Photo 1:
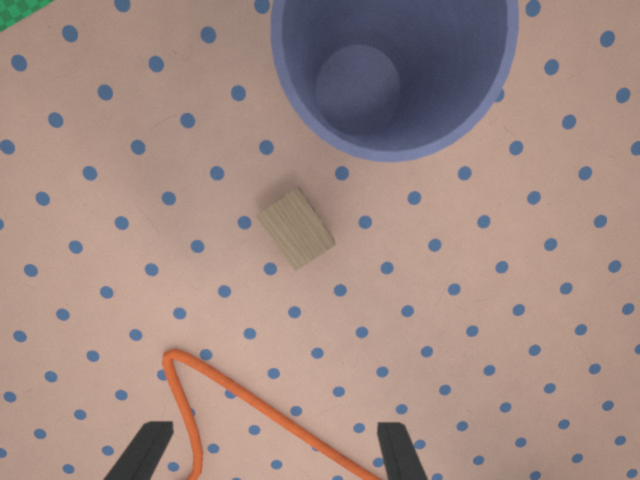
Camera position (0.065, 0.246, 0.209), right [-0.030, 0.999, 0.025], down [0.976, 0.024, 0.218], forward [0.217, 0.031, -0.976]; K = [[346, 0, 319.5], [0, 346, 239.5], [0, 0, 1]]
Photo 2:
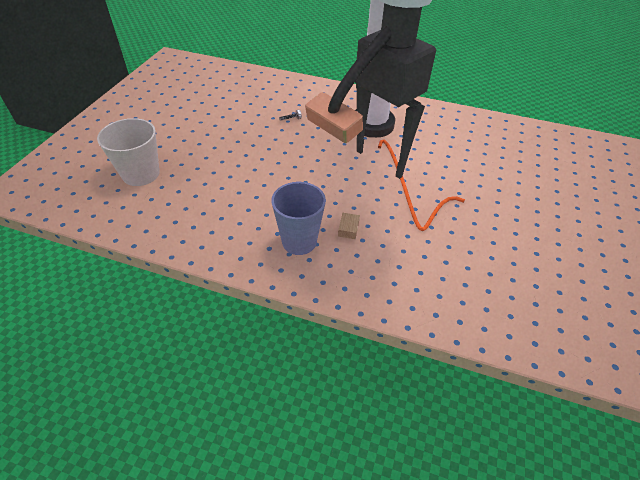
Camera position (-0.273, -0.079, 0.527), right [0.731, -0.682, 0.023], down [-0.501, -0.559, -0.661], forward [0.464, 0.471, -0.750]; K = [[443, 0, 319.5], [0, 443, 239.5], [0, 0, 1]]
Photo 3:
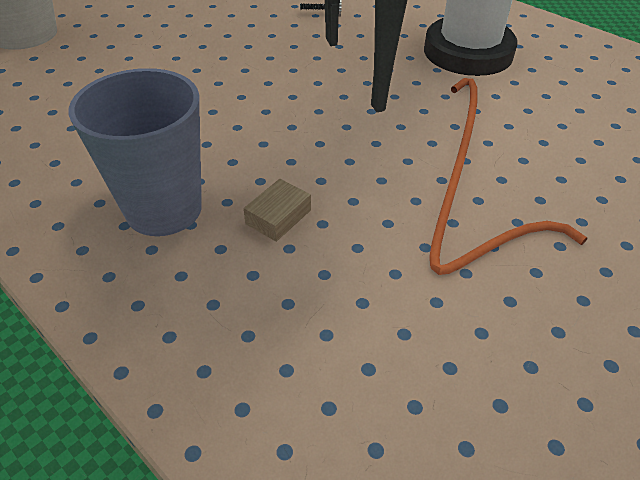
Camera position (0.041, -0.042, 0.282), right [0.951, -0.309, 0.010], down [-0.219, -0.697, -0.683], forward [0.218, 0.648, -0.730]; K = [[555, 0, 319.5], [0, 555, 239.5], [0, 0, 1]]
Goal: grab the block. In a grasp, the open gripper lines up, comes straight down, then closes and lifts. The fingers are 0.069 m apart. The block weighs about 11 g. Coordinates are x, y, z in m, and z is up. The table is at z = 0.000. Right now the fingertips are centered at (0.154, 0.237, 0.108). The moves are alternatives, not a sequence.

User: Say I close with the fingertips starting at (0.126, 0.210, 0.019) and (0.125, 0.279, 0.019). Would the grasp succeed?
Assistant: No

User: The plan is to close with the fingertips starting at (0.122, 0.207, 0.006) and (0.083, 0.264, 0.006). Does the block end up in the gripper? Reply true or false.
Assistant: true

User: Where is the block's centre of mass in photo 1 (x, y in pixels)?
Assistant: (296, 228)

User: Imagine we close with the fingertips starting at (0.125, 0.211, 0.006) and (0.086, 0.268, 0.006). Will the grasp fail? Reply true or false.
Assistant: false

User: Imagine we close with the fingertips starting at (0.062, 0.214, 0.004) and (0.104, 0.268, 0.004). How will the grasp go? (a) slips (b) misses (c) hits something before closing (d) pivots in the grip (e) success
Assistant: a

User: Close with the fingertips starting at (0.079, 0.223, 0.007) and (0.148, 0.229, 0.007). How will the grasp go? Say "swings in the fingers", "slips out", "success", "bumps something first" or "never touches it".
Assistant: slips out

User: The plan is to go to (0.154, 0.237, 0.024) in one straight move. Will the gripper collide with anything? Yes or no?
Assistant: No

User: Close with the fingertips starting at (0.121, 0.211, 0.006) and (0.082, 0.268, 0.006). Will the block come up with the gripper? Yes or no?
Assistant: Yes

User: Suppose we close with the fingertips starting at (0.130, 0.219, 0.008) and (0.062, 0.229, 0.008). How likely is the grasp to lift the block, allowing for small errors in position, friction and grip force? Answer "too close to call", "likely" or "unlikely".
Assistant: unlikely

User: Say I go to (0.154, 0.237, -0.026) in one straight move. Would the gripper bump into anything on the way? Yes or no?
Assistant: Yes
